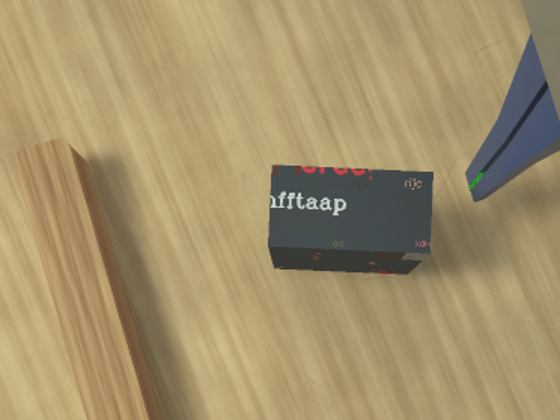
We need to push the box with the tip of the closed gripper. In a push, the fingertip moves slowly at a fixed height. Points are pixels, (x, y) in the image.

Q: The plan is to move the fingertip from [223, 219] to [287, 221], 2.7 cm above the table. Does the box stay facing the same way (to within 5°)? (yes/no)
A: yes
